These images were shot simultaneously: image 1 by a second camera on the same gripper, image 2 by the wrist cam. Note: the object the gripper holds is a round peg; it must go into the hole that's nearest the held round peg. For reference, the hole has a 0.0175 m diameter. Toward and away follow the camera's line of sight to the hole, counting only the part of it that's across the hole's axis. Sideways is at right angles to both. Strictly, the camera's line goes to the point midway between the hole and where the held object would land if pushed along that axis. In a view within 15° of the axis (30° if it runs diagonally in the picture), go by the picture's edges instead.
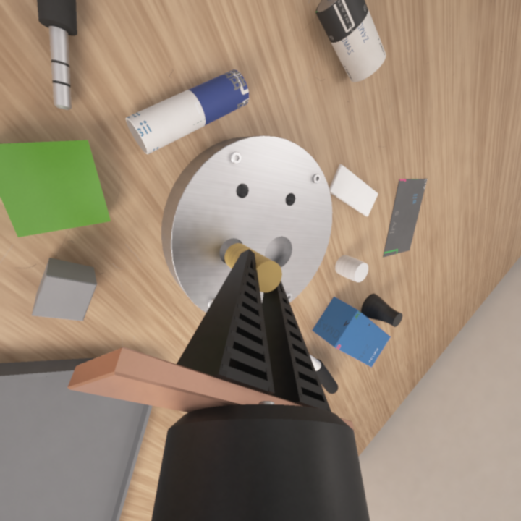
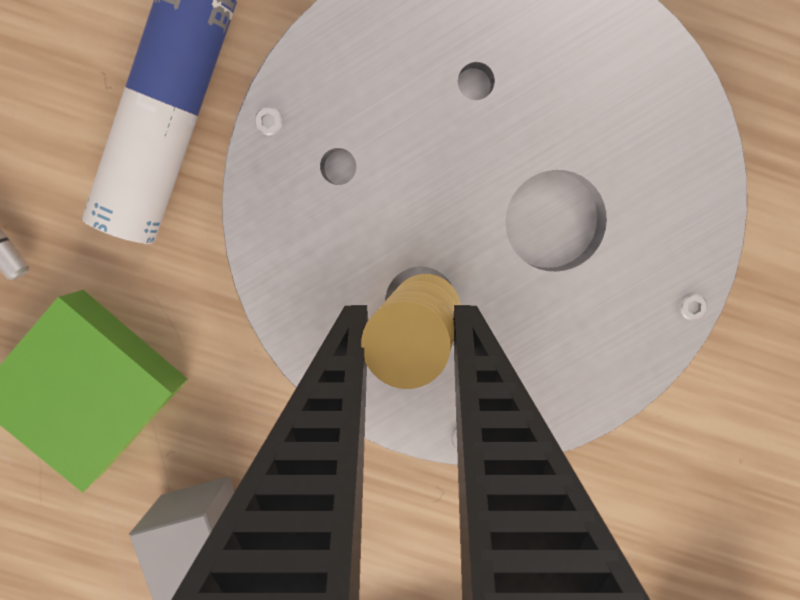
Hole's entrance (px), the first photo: (232, 251)
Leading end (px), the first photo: (237, 256)
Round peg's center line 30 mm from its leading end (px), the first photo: (259, 271)
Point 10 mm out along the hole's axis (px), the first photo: (239, 256)
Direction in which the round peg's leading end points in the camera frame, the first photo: [-0.46, -0.28, 0.85]
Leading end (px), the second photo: (426, 308)
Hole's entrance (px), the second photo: (420, 302)
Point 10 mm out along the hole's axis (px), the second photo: (421, 308)
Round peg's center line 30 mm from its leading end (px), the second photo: (411, 334)
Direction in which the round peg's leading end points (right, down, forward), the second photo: [0.12, -0.17, 0.98]
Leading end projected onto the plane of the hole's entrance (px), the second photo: (425, 304)
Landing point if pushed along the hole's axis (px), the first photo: (232, 253)

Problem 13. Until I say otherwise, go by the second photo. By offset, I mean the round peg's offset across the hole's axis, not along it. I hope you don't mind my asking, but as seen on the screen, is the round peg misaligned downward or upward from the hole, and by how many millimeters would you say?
Downward, 0.7 mm

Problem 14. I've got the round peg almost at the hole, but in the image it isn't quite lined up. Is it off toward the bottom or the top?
bottom

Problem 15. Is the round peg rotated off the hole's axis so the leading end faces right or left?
Right

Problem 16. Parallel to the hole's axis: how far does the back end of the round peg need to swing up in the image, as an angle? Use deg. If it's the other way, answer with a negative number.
1

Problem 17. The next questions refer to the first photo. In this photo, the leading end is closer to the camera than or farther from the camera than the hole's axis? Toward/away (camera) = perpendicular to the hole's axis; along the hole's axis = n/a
Farther

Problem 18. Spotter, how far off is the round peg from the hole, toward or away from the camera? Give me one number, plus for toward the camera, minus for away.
-1.2 mm

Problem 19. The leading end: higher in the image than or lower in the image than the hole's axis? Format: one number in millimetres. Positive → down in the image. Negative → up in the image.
0.7

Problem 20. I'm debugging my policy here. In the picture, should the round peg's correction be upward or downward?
Upward
